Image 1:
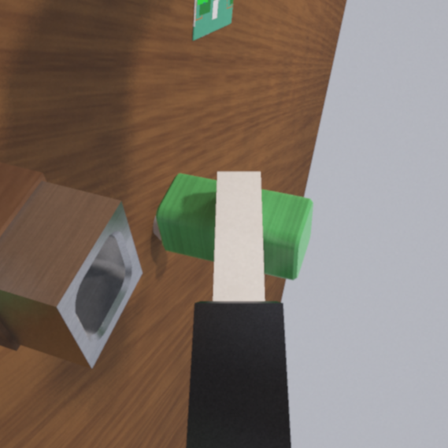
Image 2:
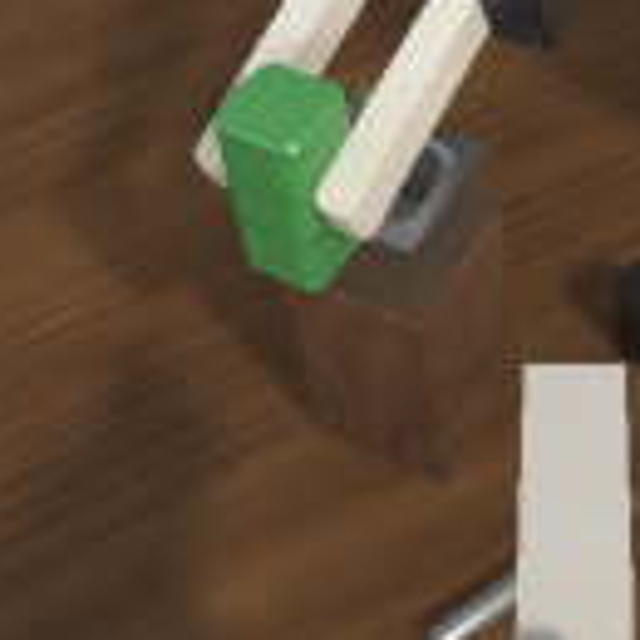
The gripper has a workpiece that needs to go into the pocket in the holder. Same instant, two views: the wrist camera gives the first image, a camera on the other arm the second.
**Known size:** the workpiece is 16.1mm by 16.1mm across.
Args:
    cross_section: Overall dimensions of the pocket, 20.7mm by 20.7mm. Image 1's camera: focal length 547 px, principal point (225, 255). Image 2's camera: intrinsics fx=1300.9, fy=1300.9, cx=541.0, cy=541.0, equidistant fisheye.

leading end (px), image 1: (170, 211)
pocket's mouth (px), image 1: (106, 287)
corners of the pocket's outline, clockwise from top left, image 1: (116, 227), (132, 276), (96, 344), (73, 300)
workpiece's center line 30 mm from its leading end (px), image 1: (283, 236)
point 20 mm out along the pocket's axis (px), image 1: (184, 310)
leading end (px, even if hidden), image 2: (305, 247)
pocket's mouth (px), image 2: (380, 171)
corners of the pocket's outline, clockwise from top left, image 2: (362, 120), (456, 152), (400, 227), (303, 192)
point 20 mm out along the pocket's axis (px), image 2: (369, 93)
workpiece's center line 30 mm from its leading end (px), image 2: (282, 126)
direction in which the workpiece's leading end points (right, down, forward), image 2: [-0.03, 0.44, 0.90]
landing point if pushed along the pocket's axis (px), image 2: (310, 269)
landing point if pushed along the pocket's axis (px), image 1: (149, 206)
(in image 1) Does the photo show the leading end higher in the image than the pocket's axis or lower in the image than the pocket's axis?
higher
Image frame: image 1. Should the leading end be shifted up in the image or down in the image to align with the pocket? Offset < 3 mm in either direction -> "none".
down
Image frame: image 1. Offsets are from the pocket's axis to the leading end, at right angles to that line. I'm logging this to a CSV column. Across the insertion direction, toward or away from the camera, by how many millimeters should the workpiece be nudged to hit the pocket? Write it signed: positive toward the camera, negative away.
12.8
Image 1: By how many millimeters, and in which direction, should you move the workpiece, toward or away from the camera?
12.8 mm toward the camera
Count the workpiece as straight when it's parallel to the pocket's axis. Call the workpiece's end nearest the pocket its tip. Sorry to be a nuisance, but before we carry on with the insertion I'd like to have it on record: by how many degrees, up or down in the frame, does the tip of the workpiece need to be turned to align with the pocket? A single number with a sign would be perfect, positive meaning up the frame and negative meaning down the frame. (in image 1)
+1.7°
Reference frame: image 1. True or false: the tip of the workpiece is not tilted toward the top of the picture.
True
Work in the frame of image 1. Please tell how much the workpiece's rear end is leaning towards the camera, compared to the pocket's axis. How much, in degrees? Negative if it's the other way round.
+1.4
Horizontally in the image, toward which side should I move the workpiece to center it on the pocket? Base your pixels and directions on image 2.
The right.
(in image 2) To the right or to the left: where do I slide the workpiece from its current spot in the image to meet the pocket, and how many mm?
To the right, 15.6 mm
